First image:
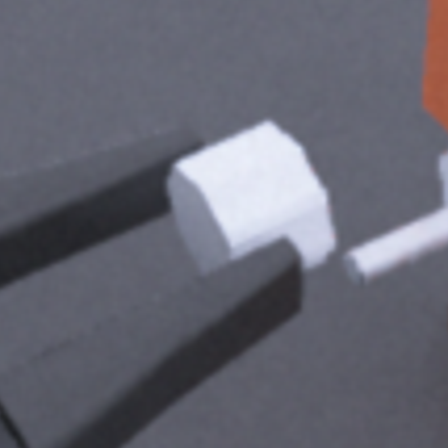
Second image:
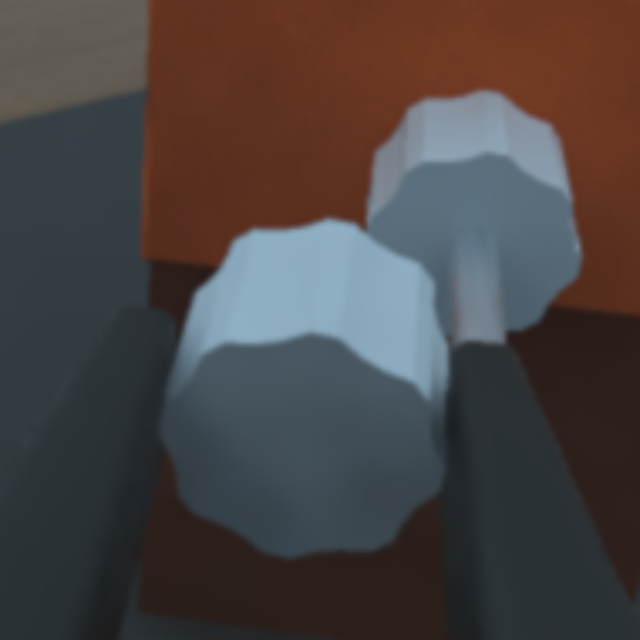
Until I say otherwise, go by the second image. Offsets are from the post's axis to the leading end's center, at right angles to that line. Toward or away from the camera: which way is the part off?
Toward the camera

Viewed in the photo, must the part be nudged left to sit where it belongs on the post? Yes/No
No

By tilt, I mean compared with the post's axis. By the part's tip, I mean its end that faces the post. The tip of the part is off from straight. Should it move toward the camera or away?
away
